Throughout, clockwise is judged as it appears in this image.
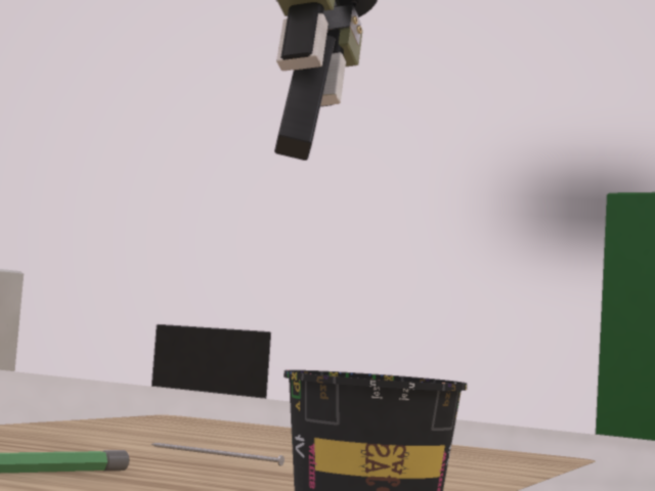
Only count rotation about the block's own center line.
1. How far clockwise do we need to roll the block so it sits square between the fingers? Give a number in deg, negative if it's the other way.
-28
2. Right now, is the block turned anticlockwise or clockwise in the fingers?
clockwise
